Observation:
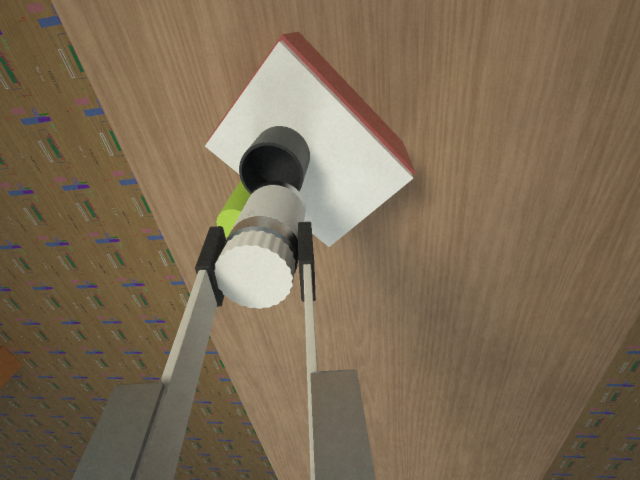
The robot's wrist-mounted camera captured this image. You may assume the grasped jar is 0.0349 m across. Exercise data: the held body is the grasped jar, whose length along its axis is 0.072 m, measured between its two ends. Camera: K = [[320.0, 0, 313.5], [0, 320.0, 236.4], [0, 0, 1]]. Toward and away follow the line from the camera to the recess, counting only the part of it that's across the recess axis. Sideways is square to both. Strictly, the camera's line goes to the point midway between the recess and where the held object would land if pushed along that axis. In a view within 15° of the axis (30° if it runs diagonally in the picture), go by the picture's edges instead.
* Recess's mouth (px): [271, 175]
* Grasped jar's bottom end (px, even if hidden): [277, 206]
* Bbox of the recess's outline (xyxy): [241, 145, 300, 201]
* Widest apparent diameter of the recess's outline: 61 px
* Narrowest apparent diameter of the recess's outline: 54 px
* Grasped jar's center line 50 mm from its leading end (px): [262, 250]
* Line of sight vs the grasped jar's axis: 26°
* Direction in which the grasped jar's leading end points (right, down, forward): [0.04, -0.50, 0.87]
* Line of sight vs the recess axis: 27°
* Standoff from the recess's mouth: 16.2 mm
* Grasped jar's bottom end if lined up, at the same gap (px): [265, 185]
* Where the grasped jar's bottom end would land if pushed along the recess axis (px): [282, 195]
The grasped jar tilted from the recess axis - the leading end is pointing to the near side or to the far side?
Far side
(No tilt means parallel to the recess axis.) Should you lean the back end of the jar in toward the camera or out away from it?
away
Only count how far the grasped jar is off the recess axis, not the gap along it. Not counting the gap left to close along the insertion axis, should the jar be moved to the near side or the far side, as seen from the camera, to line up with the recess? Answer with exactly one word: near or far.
near
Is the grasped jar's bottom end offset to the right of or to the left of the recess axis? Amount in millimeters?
Right, 12.0 mm
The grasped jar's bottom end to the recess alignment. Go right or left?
Left
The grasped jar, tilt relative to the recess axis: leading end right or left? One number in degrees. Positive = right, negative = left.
-1
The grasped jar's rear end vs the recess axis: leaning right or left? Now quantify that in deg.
Right, 1°
